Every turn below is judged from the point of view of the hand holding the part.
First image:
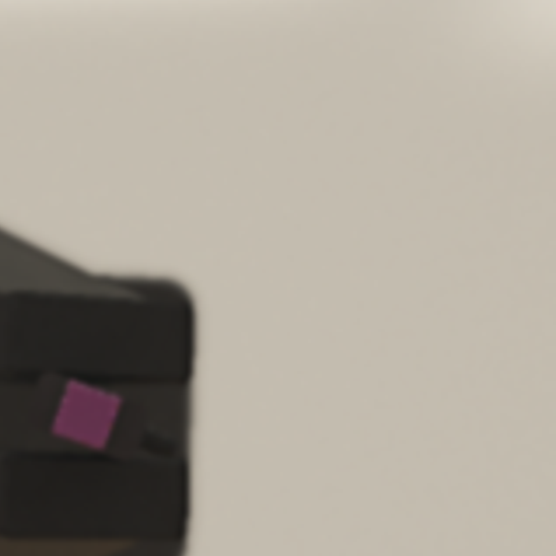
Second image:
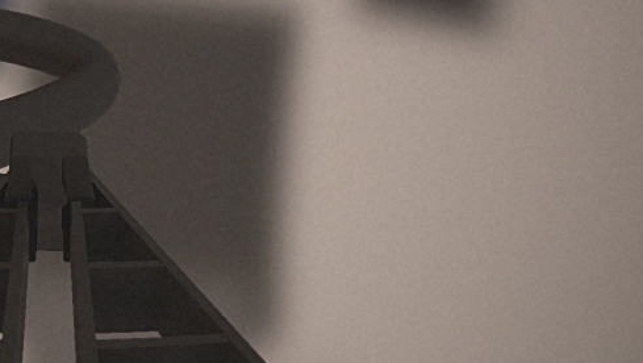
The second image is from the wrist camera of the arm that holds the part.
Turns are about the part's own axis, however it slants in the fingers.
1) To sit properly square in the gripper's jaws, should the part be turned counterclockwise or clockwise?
clockwise
